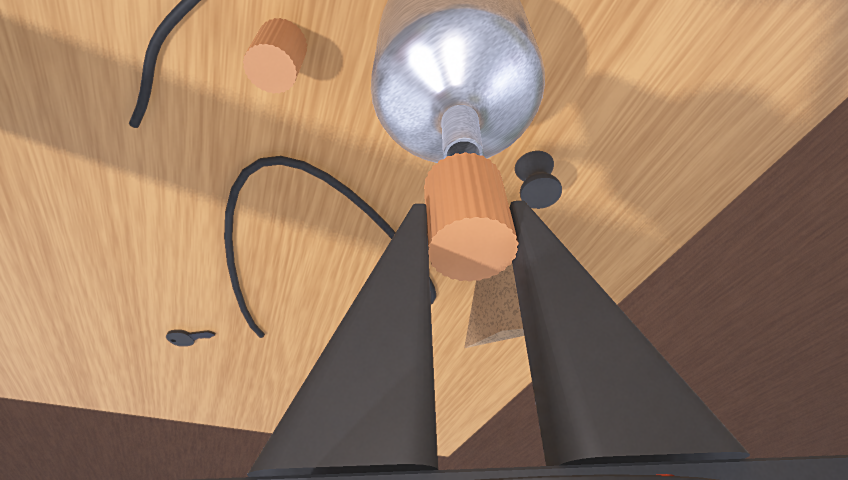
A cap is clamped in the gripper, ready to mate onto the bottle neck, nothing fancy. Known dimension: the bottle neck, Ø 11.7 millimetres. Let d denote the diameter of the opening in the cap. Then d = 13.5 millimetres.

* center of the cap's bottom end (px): (463, 185)
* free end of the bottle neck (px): (463, 155)
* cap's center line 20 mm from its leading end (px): (471, 241)
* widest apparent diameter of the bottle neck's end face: 41 px
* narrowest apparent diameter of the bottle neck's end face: 33 px
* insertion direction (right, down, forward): [0.00, -0.72, 0.69]
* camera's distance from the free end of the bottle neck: 13.9 cm
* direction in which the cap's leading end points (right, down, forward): [-0.03, -0.69, 0.73]
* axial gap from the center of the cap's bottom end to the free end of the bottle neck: 21.2 mm
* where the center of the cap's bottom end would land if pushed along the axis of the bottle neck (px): (458, 136)

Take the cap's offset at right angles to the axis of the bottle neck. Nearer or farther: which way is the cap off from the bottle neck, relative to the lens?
Nearer

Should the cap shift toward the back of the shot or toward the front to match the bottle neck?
Toward the back

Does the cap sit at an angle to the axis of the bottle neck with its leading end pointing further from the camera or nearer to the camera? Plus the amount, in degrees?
further, 2 deg

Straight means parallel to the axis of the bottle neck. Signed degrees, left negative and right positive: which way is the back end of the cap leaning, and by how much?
+2°

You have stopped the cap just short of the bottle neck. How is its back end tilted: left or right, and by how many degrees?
Right, 2°
